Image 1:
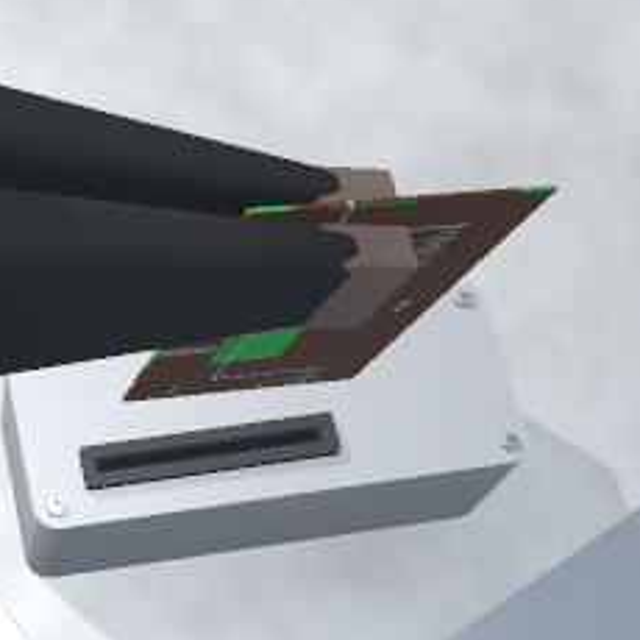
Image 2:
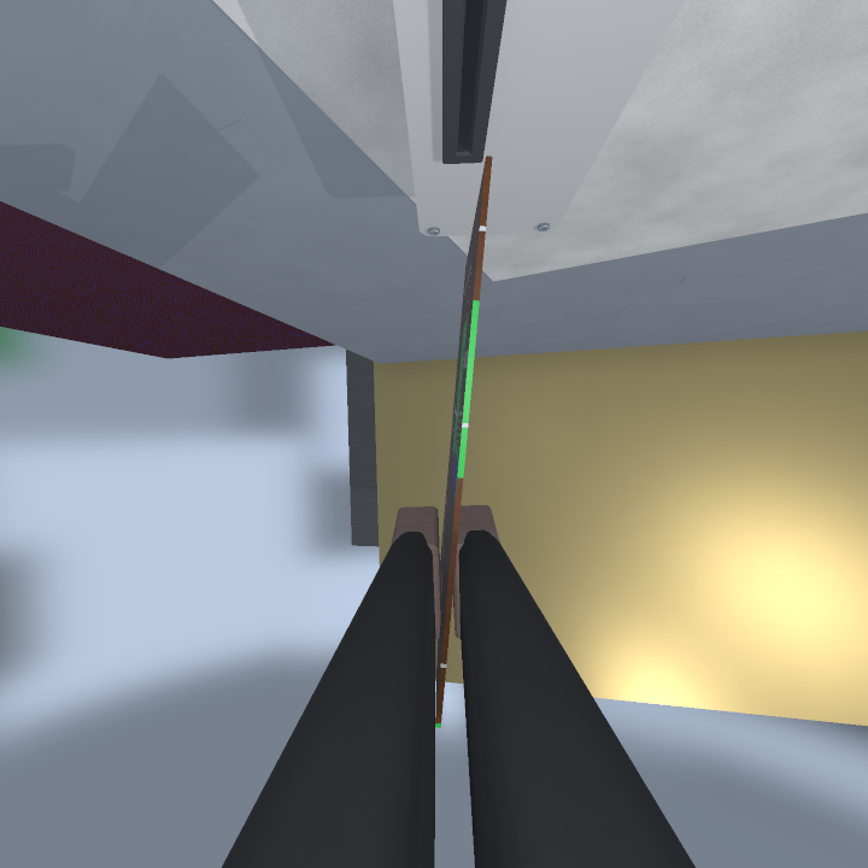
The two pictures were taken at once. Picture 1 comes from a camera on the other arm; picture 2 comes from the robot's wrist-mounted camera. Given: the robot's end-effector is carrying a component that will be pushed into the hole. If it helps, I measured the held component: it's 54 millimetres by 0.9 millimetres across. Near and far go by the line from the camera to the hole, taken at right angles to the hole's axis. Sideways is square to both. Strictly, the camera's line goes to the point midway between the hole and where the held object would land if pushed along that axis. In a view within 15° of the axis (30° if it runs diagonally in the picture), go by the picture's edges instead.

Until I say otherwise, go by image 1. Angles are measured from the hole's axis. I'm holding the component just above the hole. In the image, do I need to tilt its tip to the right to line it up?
Yes
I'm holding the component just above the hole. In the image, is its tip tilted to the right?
No
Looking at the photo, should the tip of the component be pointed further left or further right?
It should be pointed further right.
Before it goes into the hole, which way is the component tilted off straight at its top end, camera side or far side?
Camera side
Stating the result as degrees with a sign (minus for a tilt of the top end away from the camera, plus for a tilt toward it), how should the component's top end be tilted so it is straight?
-2.1°
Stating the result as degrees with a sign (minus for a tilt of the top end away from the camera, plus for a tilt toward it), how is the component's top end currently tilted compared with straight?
+2.1°
